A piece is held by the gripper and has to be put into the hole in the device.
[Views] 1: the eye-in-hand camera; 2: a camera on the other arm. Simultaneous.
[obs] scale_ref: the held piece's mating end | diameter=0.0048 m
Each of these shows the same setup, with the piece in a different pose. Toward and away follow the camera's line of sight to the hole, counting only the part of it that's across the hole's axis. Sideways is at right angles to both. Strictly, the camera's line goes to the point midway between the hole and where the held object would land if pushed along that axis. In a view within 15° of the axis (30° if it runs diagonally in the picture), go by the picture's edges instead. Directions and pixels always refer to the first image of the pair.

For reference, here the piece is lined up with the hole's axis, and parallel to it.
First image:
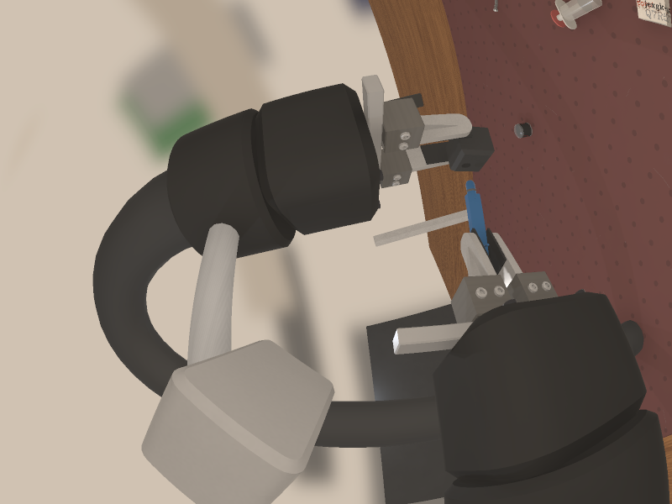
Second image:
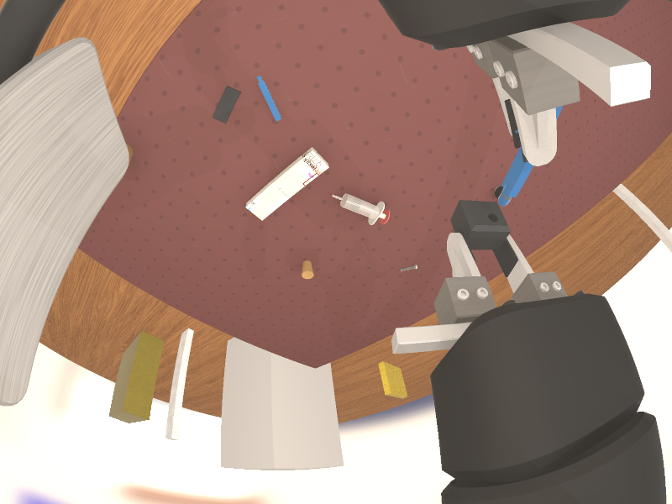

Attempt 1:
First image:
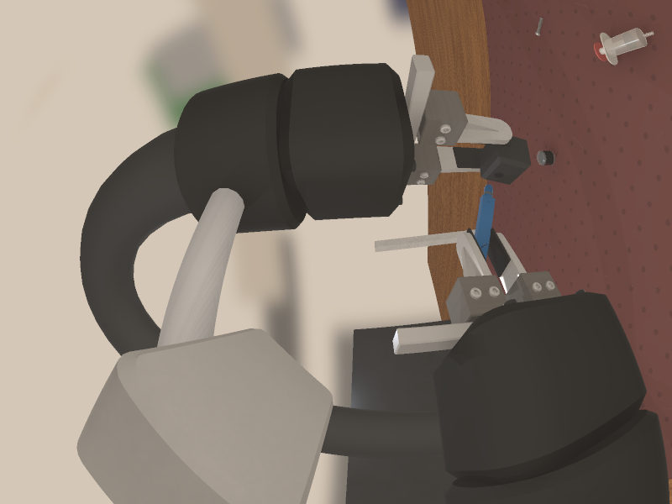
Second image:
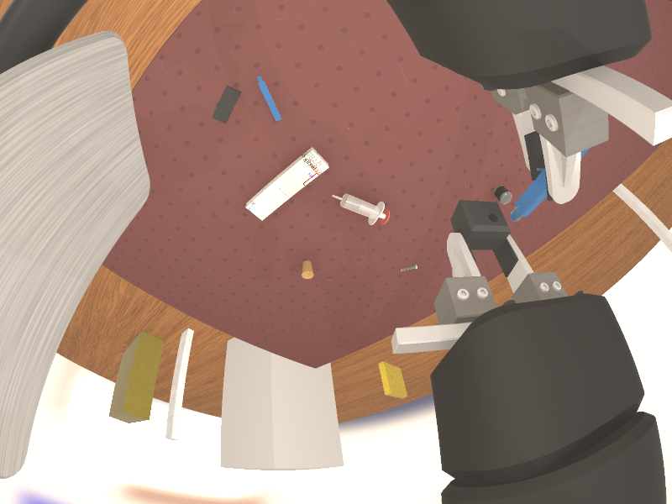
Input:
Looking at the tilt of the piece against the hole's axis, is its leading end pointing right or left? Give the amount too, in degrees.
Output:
Right, 9°

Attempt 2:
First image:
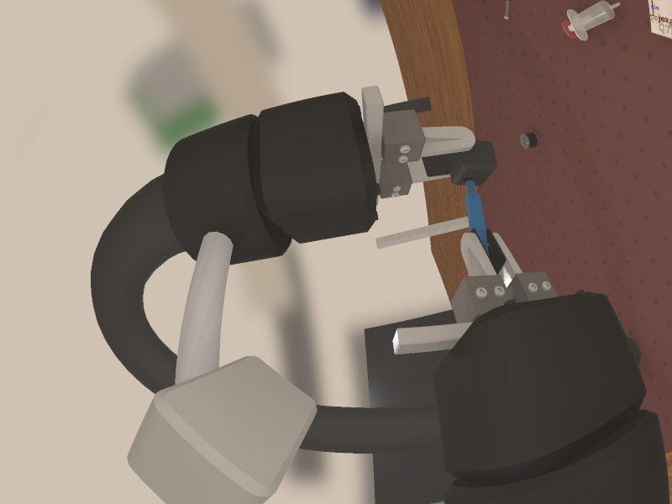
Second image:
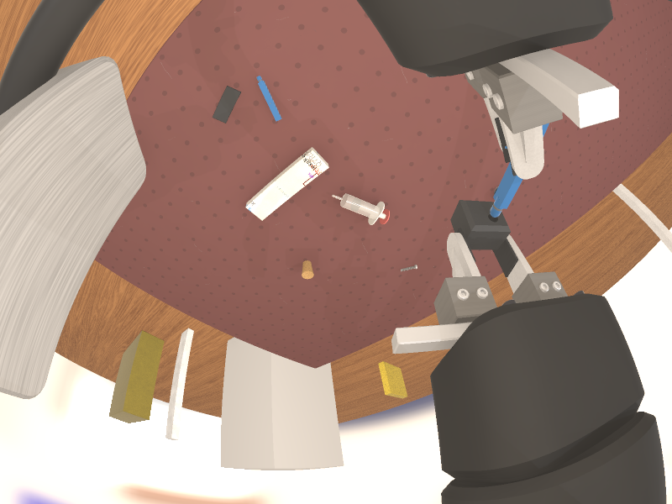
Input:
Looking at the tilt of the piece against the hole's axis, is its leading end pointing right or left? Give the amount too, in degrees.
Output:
Left, 2°
